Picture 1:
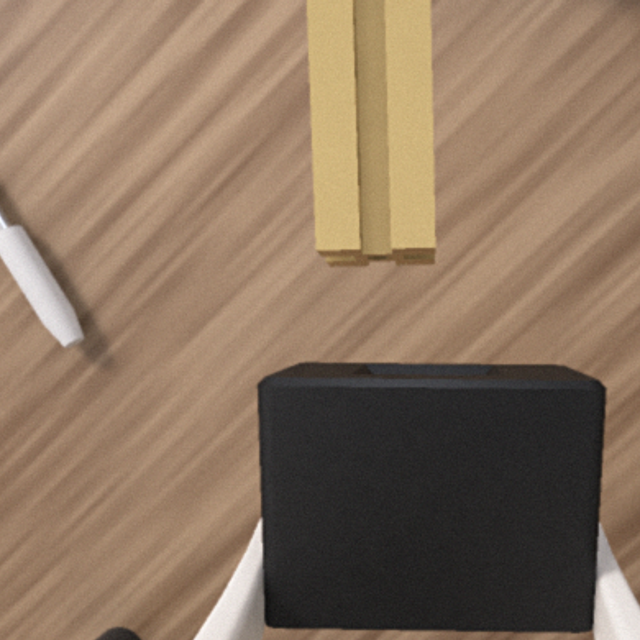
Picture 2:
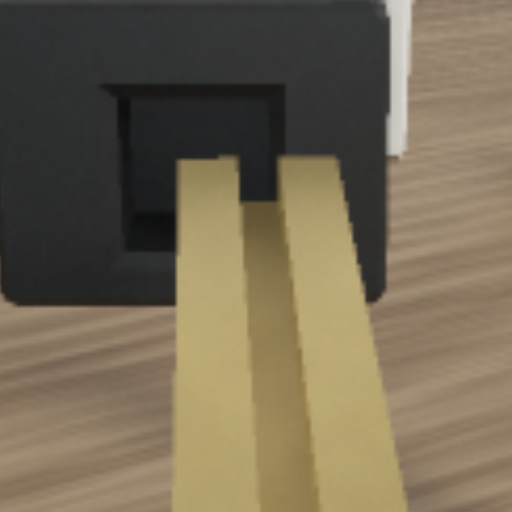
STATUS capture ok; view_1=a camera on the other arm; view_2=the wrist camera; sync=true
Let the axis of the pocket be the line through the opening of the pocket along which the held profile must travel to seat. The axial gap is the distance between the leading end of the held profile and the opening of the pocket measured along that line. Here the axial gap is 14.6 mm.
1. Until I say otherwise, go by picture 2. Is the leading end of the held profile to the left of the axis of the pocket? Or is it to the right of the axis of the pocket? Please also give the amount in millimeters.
right, 7 mm
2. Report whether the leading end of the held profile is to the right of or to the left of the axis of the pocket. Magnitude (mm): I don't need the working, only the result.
right, 7 mm
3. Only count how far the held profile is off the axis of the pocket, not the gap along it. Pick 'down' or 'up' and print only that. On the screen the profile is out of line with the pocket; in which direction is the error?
down
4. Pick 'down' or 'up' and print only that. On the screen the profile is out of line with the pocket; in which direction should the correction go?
up
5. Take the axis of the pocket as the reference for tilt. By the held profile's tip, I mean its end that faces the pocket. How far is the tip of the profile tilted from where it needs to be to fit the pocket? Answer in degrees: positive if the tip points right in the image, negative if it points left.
-2°
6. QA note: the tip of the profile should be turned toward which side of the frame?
Right
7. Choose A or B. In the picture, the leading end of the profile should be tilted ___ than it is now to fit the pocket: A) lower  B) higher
A
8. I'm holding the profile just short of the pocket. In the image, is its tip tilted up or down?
Up
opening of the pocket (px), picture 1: (428, 369)
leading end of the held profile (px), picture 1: (379, 257)
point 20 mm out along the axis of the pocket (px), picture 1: (430, 214)
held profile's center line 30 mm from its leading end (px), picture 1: (372, 21)
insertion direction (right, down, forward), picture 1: [-0.01, 0.98, 0.21]
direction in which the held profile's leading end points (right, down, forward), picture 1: [0.02, 0.99, 0.12]
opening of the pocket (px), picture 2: (193, 179)
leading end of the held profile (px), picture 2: (258, 235)
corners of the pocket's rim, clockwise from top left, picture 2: (115, 102), (267, 101), (269, 254), (122, 255)
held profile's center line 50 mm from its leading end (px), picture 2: (276, 439)
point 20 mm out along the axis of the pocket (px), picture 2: (186, 223)
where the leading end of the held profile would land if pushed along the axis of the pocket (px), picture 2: (259, 202)
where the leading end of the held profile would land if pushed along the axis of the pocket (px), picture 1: (379, 367)
